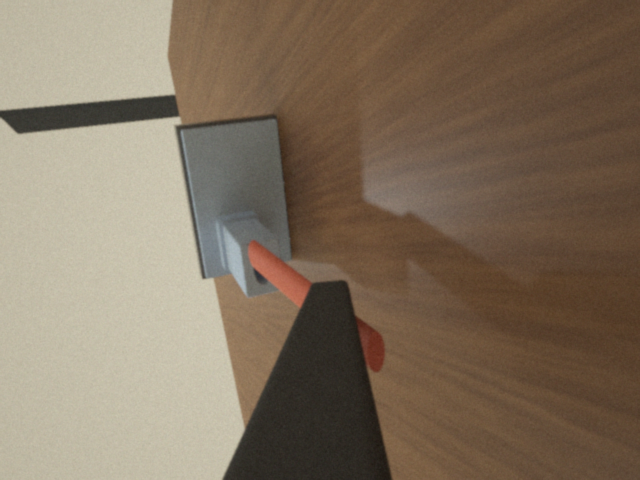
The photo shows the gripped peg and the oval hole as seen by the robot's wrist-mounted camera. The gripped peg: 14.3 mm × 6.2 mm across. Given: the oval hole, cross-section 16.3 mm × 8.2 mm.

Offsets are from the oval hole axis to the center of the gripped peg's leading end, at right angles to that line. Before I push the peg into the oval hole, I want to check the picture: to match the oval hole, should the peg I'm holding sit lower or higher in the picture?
lower

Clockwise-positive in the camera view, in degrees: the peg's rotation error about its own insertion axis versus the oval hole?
-3°

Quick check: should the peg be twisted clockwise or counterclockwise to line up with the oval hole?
clockwise

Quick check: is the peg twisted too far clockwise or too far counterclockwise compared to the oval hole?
counterclockwise

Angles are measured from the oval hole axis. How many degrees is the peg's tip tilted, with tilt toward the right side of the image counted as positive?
-7°

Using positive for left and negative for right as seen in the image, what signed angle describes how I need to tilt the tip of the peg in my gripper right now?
-7°

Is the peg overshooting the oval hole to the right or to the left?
left

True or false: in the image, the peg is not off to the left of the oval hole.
False
